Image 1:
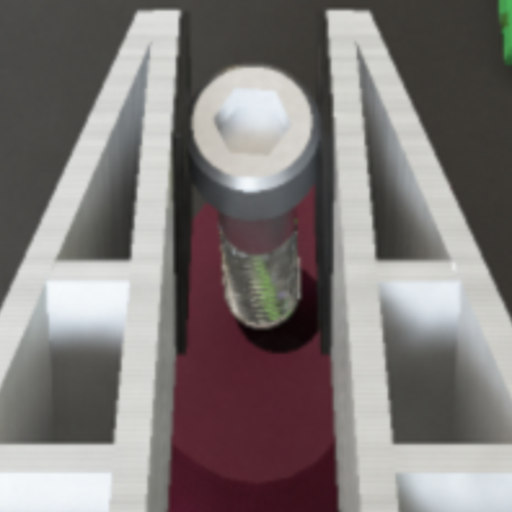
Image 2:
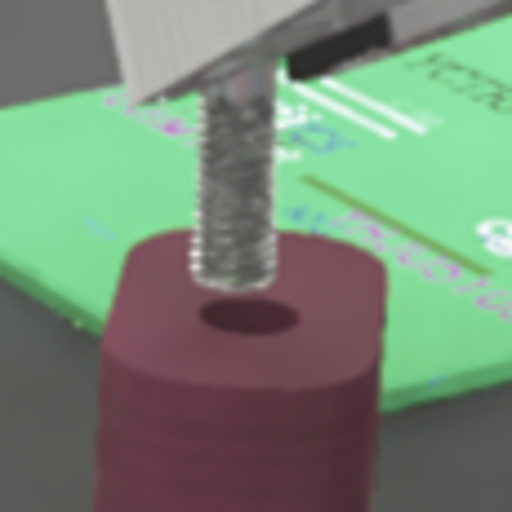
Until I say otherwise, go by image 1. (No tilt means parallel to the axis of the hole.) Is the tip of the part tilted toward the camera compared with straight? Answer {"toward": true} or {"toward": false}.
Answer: {"toward": true}

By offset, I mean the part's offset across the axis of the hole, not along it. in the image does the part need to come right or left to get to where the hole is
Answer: right

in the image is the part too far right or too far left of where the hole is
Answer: too far left

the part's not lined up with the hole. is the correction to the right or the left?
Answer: to the right

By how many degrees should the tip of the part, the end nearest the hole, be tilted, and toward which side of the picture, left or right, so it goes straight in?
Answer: 2° to the left

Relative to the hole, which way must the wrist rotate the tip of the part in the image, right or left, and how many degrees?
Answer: Left, 2 degrees

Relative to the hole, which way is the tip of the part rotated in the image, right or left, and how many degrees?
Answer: Right, 2 degrees
